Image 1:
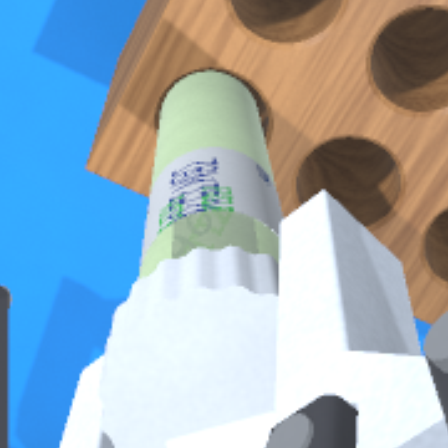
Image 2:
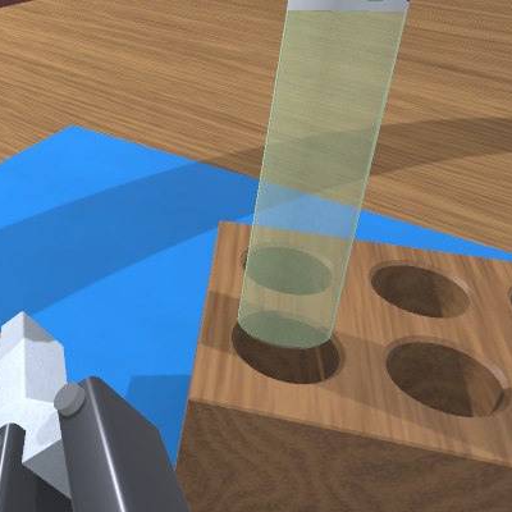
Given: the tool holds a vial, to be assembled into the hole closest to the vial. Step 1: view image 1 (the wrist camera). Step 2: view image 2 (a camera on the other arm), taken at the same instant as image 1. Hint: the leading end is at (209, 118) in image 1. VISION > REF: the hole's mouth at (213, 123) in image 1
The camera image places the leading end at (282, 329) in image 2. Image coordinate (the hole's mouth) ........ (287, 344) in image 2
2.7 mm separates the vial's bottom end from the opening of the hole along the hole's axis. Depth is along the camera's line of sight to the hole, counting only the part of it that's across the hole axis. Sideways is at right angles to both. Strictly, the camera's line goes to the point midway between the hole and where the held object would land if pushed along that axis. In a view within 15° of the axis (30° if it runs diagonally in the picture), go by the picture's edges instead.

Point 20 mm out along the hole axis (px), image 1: (209, 170)
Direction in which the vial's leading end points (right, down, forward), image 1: [-0.08, -0.30, 0.95]
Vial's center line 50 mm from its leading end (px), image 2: (331, 80)
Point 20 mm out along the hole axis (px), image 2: (311, 267)
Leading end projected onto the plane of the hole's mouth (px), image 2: (279, 338)
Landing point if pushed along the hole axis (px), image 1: (210, 113)

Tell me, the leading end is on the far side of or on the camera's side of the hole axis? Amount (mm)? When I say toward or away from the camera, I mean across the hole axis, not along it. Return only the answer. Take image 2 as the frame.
Far side, 1.4 mm

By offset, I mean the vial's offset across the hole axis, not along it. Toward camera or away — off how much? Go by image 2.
1.4 mm away from the camera.

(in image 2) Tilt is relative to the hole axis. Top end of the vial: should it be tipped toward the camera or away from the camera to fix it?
toward

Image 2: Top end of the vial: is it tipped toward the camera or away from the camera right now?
away

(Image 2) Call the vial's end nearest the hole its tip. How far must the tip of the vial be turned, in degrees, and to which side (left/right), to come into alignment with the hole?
4 degrees, left
